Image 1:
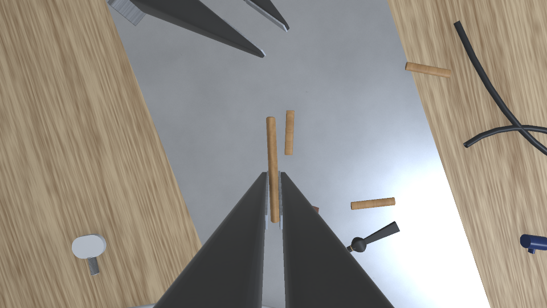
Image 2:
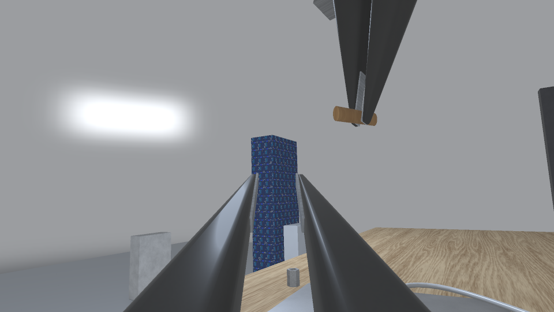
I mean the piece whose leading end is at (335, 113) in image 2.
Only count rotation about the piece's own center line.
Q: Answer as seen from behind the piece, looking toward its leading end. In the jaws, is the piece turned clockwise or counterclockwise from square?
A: Counterclockwise
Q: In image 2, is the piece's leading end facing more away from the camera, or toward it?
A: Toward
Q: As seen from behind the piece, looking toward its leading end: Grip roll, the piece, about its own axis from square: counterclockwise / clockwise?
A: Counterclockwise
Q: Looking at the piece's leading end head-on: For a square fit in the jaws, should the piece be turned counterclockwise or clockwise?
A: Counterclockwise
